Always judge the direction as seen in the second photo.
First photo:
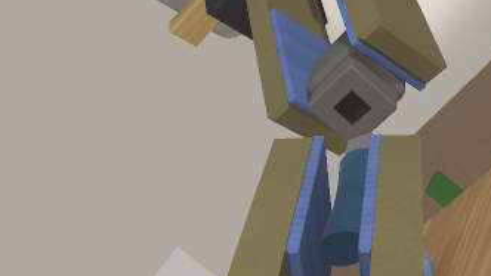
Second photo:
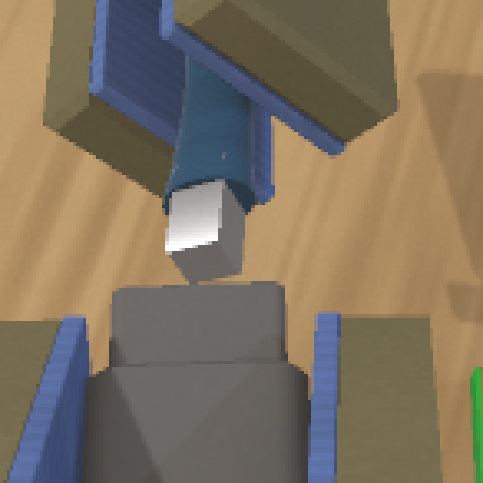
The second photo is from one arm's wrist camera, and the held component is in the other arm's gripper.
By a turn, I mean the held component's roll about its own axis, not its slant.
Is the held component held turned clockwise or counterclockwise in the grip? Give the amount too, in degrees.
clockwise, 22 degrees

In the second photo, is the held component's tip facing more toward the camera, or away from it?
toward

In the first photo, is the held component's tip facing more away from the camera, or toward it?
away

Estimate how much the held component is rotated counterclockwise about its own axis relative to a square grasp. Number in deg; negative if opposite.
-22
